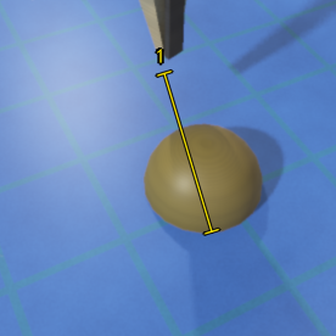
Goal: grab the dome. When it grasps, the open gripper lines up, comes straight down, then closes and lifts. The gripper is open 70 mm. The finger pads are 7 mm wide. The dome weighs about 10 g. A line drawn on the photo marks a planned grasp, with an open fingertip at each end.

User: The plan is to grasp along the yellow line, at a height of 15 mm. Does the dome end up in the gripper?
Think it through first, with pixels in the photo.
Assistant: Open fingertips: (164, 73) and (211, 231)
Way in: clear.
The fingers overlap it by 5 mm from their tips.
They meet a corner or a slope.
That's too steep for friction to hold.
Answer: No
